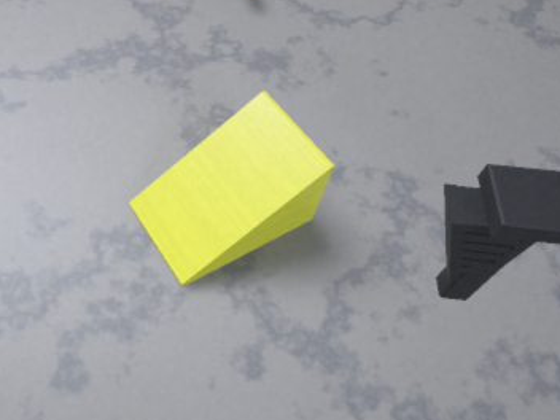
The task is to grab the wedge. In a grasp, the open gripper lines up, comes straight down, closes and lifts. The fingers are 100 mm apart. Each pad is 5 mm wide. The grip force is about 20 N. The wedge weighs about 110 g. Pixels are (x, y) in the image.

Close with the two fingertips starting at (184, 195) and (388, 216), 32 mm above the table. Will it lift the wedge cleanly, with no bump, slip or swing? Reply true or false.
false
